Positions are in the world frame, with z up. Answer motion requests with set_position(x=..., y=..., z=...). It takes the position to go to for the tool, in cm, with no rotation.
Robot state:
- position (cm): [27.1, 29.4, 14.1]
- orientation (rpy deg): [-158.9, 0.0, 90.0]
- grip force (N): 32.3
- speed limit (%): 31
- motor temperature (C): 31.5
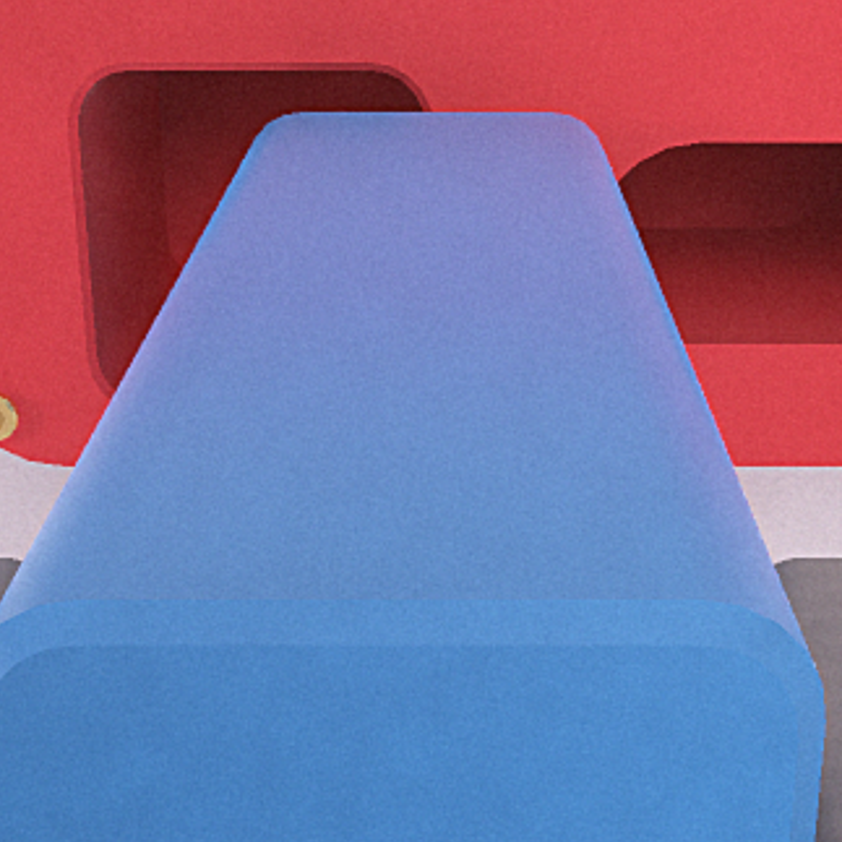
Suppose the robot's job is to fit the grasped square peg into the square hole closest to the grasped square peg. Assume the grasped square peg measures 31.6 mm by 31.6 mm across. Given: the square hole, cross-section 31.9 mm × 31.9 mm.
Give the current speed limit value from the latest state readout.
31%
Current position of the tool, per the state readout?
[27.1, 29.4, 14.1]
